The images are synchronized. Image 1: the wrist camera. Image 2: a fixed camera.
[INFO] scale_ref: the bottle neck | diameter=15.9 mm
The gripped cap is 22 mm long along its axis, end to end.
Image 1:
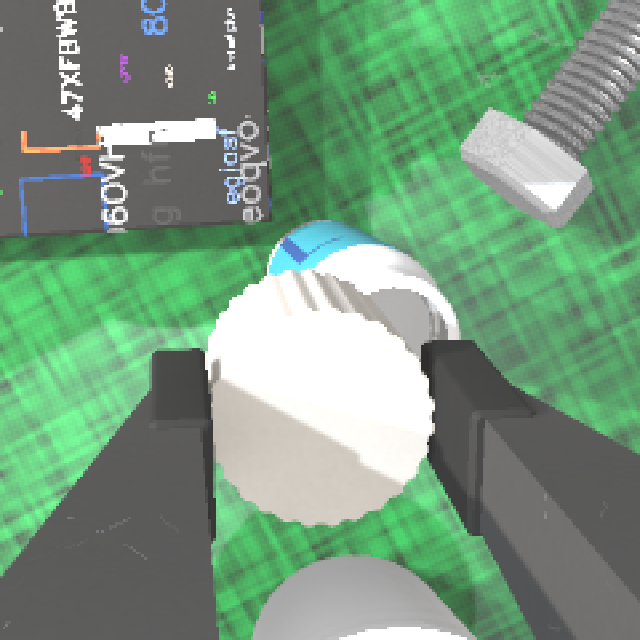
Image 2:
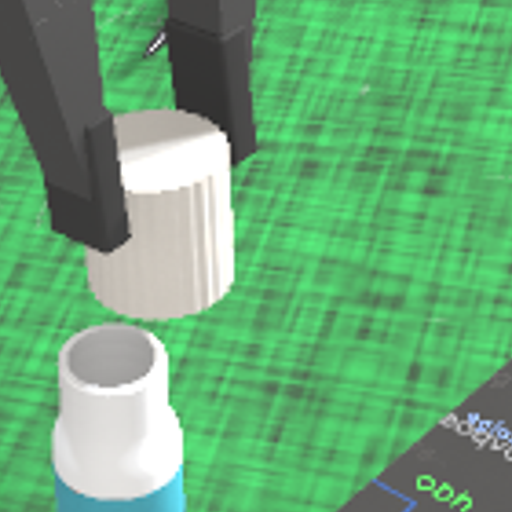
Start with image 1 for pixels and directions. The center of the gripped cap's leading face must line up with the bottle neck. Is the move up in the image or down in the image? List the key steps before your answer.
Leading end at (300, 363), bottle neck at (393, 342)
Gap along the axis ≈ 7.7 mm
Pushed straight on, it lands at (293, 351)
Its miss has a component of 9.7 px down in the image
Scale that way ≈ 8.36 px/mm
Offset = 9.7 / 8.36 = 1.2 mm
Answer: Up
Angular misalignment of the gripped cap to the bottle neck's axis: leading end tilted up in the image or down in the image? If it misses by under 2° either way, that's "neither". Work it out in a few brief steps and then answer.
Leading end at (300, 363)
20 mm back along its center line: (318, 413)
If it were straight, that would be at (323, 402)
The difference has a component of 11.1 px down in the image
At about 10.19 px/mm, that's 11.1 / 10.19 = 1.1 mm
Its tail end leans asin(1.1 / 20) = 3° that way, so its leading end points up in the image
Answer: Up
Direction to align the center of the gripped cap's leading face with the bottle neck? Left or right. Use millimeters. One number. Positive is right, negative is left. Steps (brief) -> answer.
Leading end at (300, 363), bottle neck at (393, 342)
Gap along the axis ≈ 7.7 mm
Pushed straight on, it lands at (293, 351)
Its miss has a component of 99.0 px left
Scale that way ≈ 8.46 px/mm
Offset = 99.0 / 8.46 = 11.7 mm
Answer: 11.7
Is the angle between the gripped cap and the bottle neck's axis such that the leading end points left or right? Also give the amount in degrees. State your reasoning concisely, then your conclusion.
Leading end at (300, 363)
20 mm back along its center line: (318, 413)
If it were straight, that would be at (323, 402)
The difference has a component of 4.4 px left
At about 10.41 px/mm, that's 4.4 / 10.41 = 0.4 mm
Its tail end leans asin(0.4 / 20) = 1° that way, so its leading end points right
Answer: Right, 1°
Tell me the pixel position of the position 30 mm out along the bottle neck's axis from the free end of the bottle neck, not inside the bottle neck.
(451, 395)
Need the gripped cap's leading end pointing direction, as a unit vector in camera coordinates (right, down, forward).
[0.03, -0.24, 0.97]
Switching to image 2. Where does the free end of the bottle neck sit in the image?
(111, 357)
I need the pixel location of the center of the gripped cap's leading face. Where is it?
(161, 275)
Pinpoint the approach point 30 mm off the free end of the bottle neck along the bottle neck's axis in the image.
(101, 195)
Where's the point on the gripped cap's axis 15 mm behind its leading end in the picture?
(155, 191)
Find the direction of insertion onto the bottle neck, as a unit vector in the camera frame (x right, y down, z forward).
[0.08, 0.76, 0.65]
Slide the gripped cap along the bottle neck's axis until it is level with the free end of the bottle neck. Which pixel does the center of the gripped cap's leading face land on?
(162, 315)
